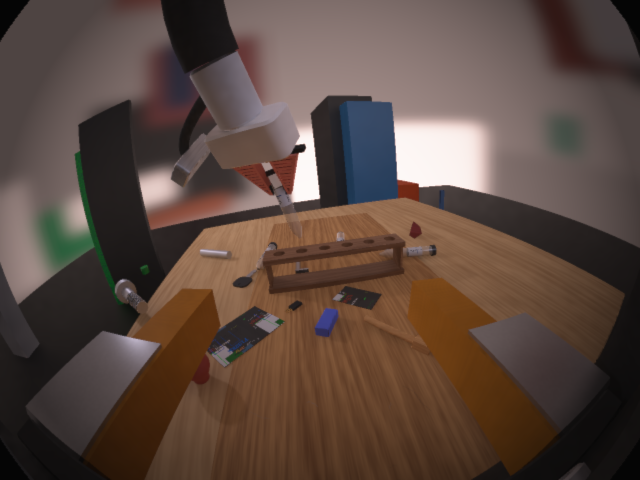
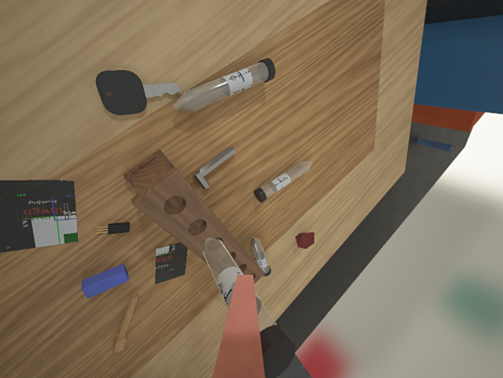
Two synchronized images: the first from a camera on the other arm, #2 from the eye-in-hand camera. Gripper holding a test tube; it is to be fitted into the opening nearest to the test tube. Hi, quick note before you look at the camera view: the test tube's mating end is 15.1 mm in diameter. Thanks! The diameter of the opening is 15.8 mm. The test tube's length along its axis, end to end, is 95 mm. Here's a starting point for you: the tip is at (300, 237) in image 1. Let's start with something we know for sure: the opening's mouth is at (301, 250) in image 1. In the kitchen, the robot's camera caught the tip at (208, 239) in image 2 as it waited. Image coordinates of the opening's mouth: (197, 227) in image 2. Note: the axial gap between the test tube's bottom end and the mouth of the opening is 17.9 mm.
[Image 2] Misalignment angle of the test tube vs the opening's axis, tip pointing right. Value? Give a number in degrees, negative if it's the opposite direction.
3

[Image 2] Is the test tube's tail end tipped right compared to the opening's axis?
No

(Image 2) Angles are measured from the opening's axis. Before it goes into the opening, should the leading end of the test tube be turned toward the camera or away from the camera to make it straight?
toward

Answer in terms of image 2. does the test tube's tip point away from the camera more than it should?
yes
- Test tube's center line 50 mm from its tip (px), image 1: (285, 202)
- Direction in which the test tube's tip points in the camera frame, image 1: [0.35, 0.86, 0.37]
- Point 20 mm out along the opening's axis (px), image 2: (207, 242)
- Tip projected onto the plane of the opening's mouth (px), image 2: (199, 226)
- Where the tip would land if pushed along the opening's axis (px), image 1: (302, 250)
